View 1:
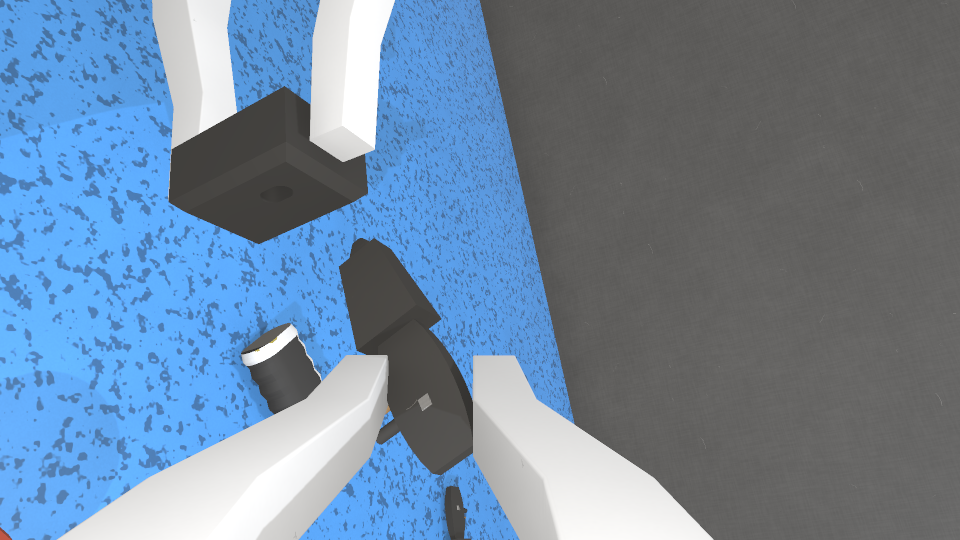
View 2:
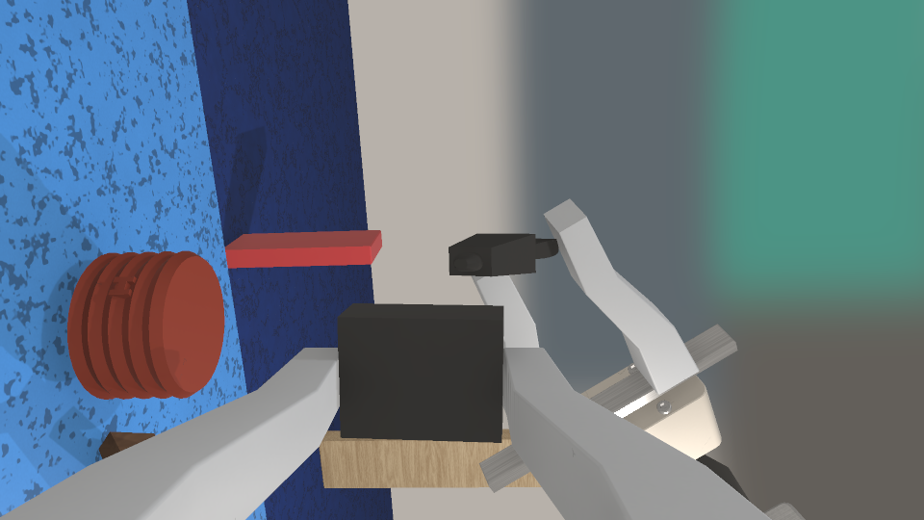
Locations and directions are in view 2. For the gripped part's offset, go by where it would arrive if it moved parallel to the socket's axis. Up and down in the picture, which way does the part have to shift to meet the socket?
Down

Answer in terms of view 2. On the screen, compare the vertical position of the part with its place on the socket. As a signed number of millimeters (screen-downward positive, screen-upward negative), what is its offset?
-24.0 mm

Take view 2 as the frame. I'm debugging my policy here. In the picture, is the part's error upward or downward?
Upward

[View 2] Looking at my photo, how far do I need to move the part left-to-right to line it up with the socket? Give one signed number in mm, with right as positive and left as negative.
-2.3 mm

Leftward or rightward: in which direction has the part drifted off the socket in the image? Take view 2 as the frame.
Rightward

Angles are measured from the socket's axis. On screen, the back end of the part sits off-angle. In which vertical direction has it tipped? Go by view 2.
Down

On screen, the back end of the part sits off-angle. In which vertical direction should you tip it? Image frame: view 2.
Up

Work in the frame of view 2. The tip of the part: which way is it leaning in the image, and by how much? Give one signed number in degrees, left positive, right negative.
21°

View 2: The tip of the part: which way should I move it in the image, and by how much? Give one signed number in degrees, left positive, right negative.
-21°
